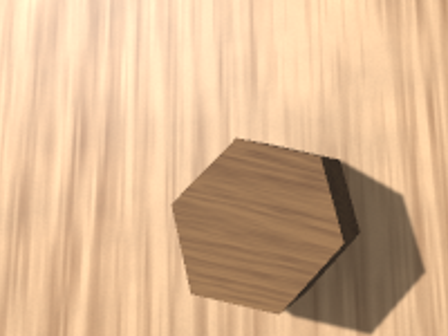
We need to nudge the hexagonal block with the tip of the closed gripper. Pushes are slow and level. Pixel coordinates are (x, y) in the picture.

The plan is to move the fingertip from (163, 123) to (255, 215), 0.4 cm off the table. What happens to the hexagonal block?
It slides, and turns counterclockwise by about 25° (seen from above).
